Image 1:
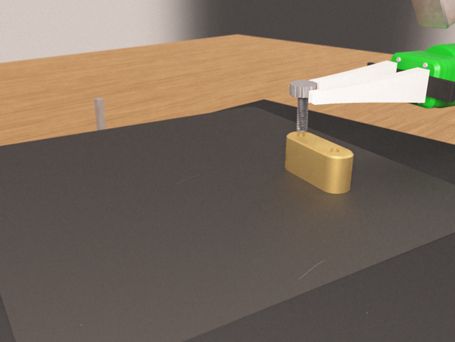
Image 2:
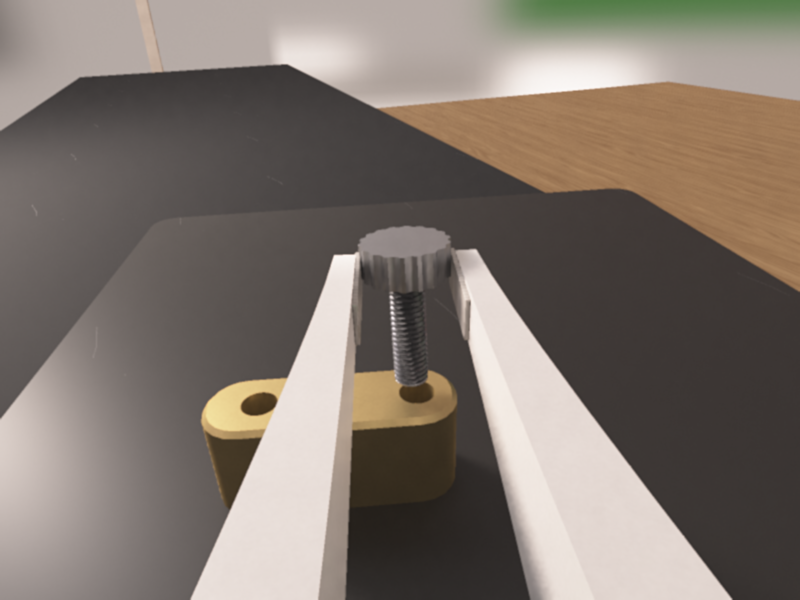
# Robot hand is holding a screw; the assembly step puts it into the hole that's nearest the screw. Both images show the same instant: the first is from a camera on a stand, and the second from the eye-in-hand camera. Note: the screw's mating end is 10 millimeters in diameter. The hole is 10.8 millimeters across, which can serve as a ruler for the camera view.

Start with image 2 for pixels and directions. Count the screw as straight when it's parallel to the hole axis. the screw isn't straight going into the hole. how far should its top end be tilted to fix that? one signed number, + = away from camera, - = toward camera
-3°

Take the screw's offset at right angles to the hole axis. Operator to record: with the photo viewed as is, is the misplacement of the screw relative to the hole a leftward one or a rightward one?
Leftward
